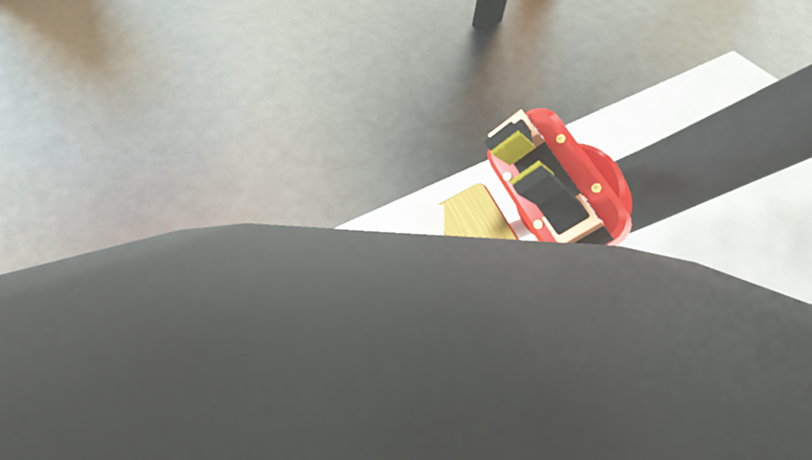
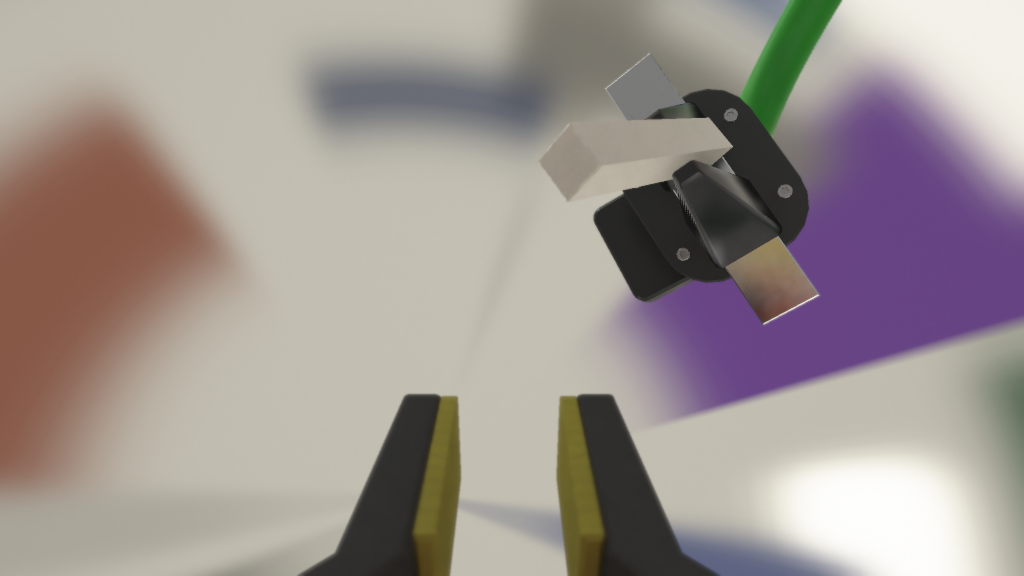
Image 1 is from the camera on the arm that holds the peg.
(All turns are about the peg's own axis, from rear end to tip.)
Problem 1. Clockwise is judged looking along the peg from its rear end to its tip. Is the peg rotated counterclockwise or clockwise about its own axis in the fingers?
Clockwise

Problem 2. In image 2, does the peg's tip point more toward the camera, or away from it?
Toward

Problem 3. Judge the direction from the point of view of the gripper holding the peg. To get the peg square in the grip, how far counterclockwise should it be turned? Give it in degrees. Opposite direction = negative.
+4.2

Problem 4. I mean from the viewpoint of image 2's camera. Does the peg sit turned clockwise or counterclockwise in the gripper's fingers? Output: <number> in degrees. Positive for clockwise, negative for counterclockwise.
-4.2
